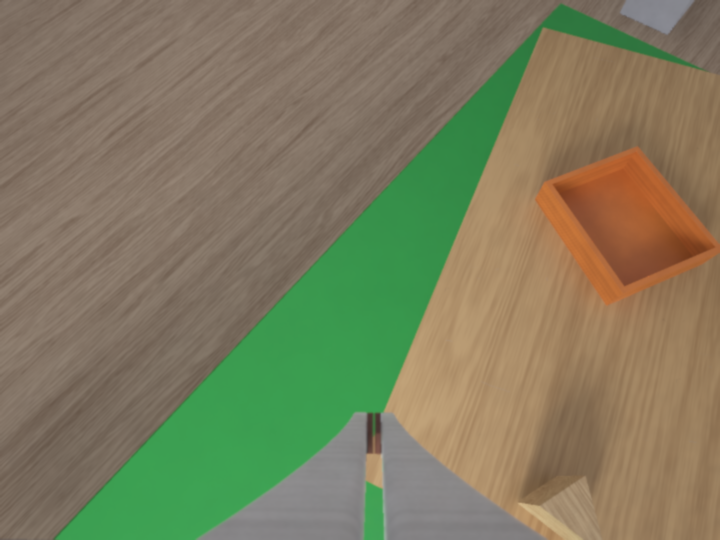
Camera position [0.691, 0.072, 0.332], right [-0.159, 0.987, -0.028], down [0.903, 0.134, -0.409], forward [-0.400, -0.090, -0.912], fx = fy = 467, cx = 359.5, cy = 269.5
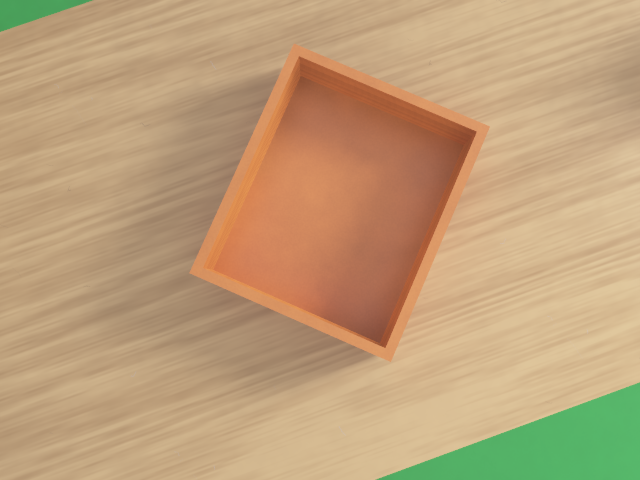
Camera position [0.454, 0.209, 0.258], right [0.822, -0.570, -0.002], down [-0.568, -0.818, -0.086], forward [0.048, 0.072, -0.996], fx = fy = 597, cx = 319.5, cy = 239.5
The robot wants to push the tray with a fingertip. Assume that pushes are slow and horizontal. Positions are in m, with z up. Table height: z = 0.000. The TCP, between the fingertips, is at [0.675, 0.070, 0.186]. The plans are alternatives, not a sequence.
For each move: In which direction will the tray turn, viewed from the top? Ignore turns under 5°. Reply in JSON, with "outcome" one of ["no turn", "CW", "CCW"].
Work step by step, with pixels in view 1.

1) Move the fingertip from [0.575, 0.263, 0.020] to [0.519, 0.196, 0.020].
Center of mass: [620, 225]
Path: [682, 342] to [576, 254]
Looking along the push, its line passes 0.053 m left of the center of mass.
Pushing on the left turns it clockwise.
Answer: {"outcome": "CW"}

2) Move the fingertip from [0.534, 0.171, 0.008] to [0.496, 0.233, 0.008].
Center of mass: [620, 225]
Path: [535, 275] to [618, 241]
Looking along the push, its line passes 0.011 m right of the center of mass.
Pushing on the right turns it counterclockwise.
Answer: {"outcome": "CCW"}

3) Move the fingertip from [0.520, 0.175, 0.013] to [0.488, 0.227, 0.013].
Center of mass: [620, 225]
Path: [543, 256] to [613, 228]
Looking along the push, its line passes 0.001 m right of the center of mass.
That leaves almost no lever to turn it.
Answer: {"outcome": "no turn"}

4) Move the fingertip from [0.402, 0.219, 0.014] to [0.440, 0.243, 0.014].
Center of mass: [620, 225]
Path: [598, 137] to [630, 178]
Looking along the push, its line passes 0.029 m left of the center of mass.
Pushing on the left turns it clockwise.
Answer: {"outcome": "CW"}

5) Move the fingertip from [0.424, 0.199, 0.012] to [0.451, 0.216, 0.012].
Center of mass: [620, 225]
Path: [573, 157] to [595, 187]
The line of the push goes through the center of mass.
That leaves almost no lever to turn it.
Answer: {"outcome": "no turn"}

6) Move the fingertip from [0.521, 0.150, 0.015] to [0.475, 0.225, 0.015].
Center of mass: [620, 225]
Path: [510, 252] to [609, 212]
Looking along the push, its line passes 0.011 m left of the center of mass.
Pushing on the left turns it clockwise.
Answer: {"outcome": "CW"}
